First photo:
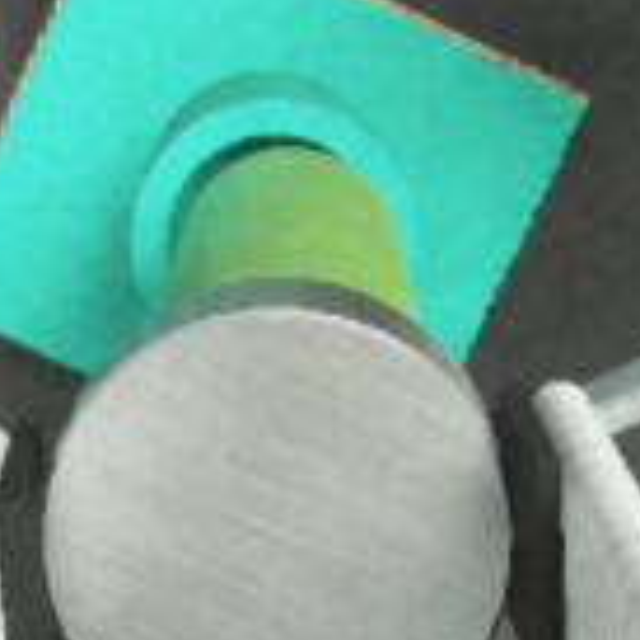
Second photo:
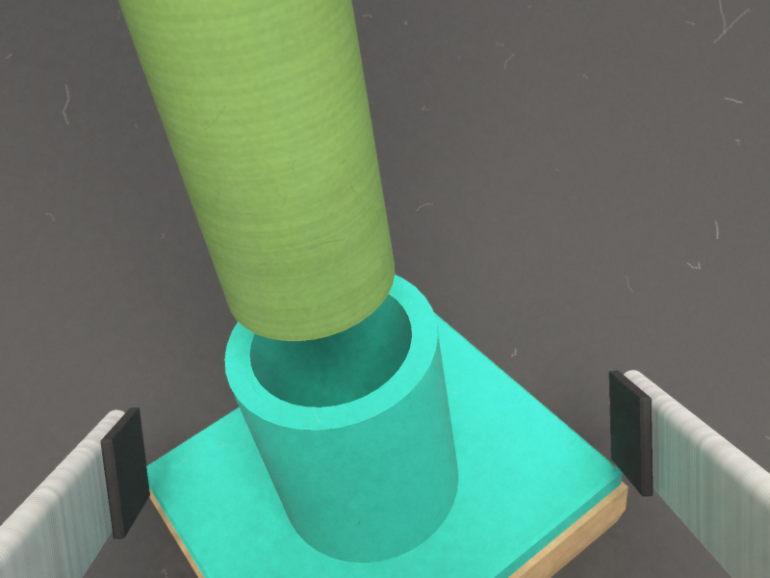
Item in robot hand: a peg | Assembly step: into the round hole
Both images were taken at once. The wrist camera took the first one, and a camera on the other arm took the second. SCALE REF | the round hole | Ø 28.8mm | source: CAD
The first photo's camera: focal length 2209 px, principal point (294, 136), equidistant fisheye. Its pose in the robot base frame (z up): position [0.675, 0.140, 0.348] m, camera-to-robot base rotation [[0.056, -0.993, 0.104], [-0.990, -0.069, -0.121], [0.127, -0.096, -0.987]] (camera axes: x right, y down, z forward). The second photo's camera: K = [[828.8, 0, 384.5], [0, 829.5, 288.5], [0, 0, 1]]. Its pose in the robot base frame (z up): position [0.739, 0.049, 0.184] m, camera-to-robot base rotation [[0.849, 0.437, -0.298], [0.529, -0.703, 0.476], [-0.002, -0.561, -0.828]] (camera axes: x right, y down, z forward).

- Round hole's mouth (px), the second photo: (330, 340)

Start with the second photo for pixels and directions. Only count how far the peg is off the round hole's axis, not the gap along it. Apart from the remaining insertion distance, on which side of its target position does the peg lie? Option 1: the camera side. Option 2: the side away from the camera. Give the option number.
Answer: 1
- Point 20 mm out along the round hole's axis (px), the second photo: (306, 257)
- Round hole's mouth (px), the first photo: (273, 242)
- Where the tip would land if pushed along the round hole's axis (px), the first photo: (286, 233)
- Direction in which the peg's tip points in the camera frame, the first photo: [0.01, -0.12, 0.99]
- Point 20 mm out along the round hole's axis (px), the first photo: (276, 269)

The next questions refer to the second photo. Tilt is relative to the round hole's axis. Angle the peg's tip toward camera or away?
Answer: away

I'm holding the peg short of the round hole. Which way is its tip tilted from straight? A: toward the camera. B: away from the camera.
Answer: A
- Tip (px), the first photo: (290, 256)
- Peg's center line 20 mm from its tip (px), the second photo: (283, 175)
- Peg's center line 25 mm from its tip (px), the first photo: (288, 294)
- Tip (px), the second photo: (310, 278)

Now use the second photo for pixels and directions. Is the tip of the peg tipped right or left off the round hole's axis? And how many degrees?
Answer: 1° left

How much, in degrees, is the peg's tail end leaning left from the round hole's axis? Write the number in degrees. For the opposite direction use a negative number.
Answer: -1
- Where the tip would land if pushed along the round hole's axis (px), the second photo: (330, 349)
